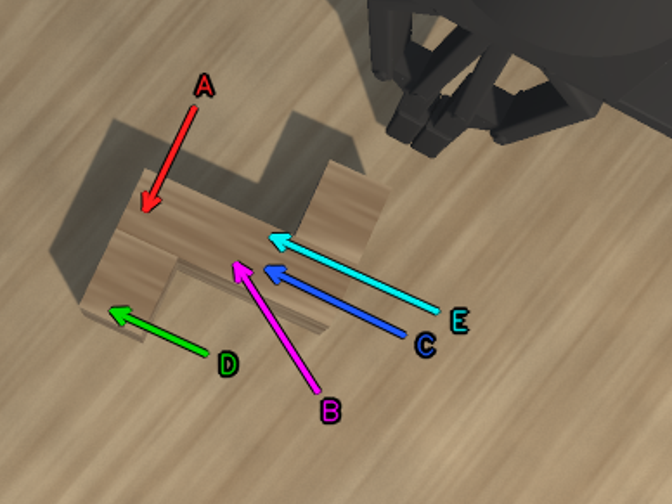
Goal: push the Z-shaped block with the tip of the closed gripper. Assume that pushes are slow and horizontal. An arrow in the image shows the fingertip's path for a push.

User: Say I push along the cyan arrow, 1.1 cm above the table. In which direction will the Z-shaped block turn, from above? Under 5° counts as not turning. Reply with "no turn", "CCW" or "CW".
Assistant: CCW
